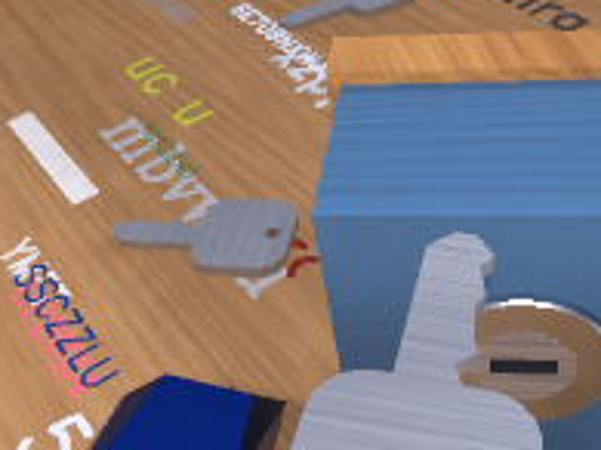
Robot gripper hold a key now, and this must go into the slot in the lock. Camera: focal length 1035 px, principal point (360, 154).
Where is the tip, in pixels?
(465, 241)

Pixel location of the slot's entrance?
(523, 366)

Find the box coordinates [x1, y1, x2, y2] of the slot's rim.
[490, 358, 557, 374]

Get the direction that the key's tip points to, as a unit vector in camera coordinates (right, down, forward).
[0.23, -0.63, 0.74]

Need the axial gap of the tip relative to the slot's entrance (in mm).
2 mm

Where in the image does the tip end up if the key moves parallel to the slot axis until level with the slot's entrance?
(466, 229)

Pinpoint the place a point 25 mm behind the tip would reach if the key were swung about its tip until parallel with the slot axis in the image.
(457, 406)

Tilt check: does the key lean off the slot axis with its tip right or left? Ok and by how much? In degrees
right, 7°

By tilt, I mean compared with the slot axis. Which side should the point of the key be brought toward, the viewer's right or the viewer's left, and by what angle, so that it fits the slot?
The viewer's left, 7°

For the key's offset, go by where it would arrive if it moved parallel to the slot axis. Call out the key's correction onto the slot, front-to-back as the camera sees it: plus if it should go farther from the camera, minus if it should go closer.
+26 mm

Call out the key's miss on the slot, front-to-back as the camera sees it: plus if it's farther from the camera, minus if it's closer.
-26 mm

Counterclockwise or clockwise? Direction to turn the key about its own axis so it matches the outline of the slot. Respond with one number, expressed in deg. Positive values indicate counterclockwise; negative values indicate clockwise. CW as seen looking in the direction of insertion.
5

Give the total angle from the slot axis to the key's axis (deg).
7°
